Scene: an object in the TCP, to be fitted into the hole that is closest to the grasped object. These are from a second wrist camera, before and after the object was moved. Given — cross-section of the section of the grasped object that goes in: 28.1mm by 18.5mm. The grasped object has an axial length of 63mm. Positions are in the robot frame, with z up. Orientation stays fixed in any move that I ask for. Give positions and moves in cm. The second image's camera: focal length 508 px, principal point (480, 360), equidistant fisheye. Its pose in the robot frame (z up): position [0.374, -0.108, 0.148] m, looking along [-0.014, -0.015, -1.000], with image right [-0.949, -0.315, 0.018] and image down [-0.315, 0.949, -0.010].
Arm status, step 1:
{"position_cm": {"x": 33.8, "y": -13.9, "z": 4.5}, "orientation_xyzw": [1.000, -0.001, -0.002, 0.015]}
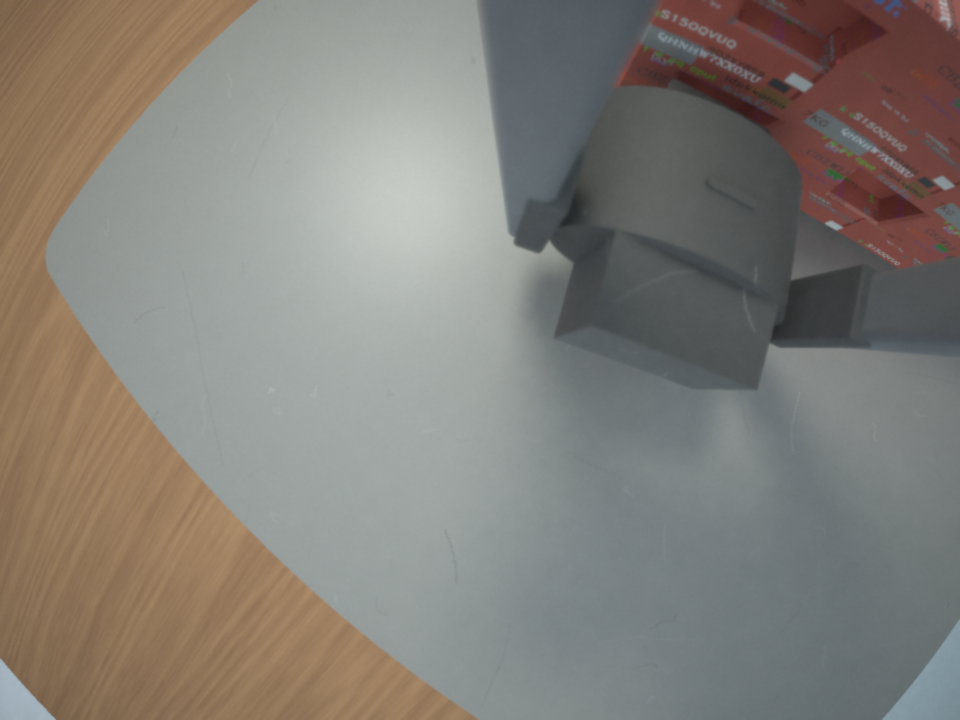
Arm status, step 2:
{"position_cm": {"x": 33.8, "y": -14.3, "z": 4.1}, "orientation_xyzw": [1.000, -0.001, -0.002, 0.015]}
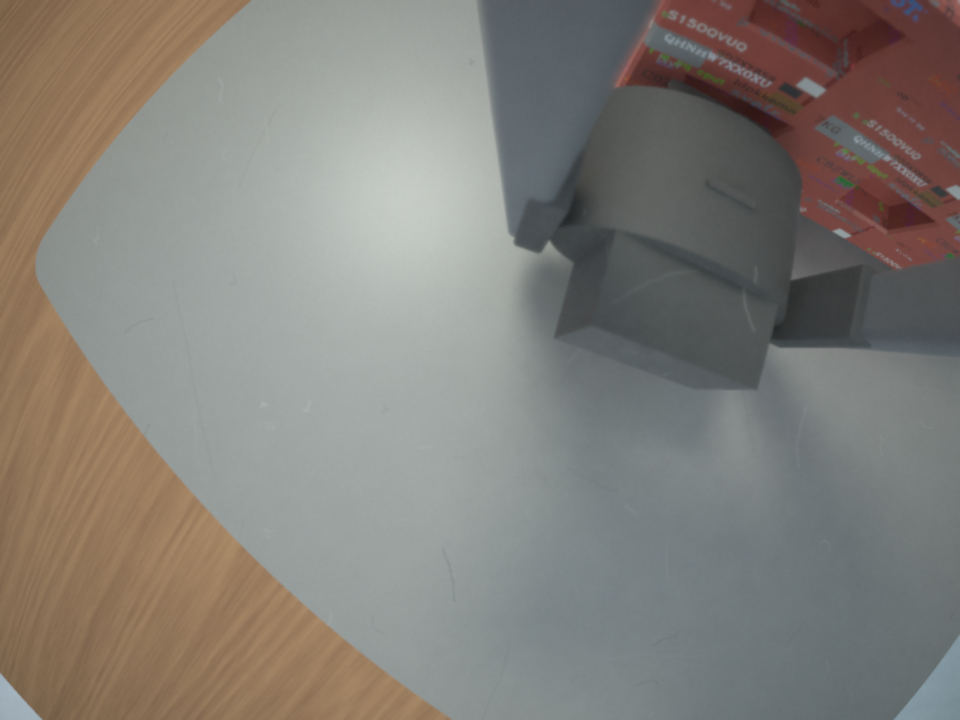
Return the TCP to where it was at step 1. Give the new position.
{"x": 33.8, "y": -13.9, "z": 4.5}
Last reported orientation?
[1.000, -0.001, -0.002, 0.015]
